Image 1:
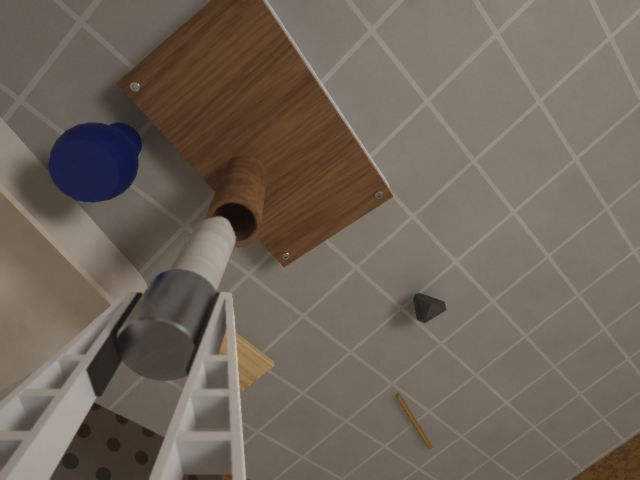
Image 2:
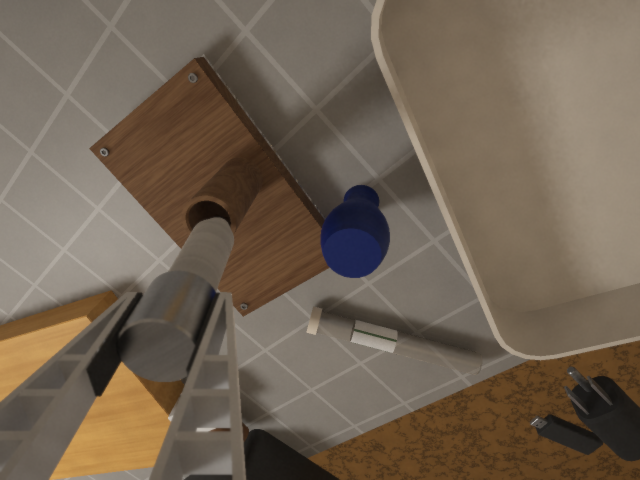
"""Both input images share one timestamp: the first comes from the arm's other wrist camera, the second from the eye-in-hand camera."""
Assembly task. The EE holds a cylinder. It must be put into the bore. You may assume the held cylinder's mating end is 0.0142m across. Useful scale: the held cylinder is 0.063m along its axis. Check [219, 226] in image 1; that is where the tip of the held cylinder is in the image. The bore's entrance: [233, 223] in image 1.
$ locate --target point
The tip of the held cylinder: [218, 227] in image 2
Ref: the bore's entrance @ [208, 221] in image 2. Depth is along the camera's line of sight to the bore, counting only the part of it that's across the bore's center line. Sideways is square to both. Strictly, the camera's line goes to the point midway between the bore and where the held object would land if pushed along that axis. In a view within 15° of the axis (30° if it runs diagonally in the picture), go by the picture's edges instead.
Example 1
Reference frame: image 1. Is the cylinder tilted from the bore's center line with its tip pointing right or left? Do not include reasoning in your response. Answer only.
right
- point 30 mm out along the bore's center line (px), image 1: [222, 268]
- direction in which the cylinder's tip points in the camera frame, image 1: [0.00, -0.46, 0.89]
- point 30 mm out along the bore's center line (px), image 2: [177, 262]
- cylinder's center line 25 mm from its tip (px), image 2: [200, 263]
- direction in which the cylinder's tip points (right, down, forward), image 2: [-0.01, -0.46, 0.89]
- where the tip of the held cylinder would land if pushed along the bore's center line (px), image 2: [220, 223]
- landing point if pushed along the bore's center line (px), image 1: [221, 222]
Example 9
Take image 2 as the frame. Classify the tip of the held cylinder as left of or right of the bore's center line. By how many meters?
0.0039 m right
